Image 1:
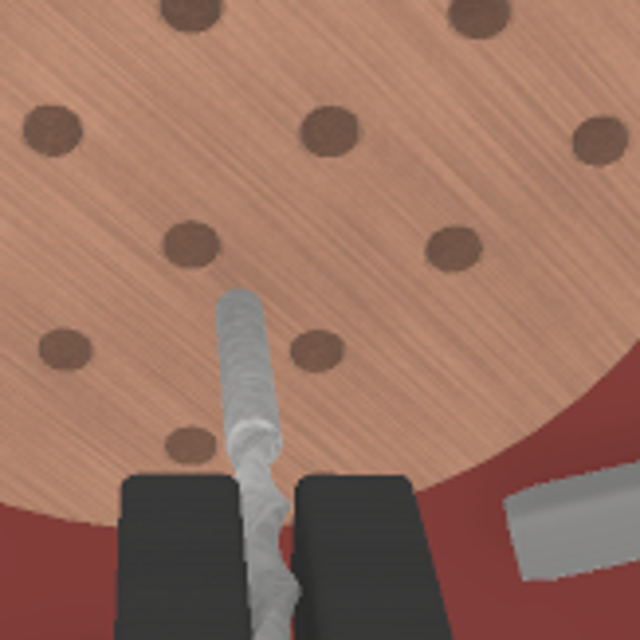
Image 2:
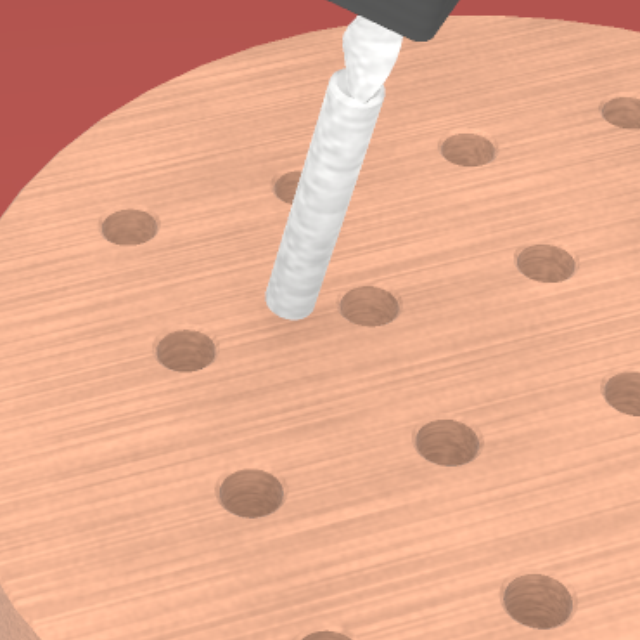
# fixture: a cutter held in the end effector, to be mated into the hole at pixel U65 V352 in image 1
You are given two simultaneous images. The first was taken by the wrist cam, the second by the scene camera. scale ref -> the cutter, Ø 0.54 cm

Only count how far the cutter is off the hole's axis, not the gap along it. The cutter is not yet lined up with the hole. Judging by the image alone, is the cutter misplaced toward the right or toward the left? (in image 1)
Toward the right

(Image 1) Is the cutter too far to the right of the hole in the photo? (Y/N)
Y

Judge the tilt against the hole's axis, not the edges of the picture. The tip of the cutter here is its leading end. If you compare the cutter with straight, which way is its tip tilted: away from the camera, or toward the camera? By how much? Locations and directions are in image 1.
Away from the camera, 12 degrees

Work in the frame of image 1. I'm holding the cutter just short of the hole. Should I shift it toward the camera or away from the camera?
I should shift it away from the camera.

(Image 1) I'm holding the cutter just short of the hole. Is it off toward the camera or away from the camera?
It's off toward the camera.
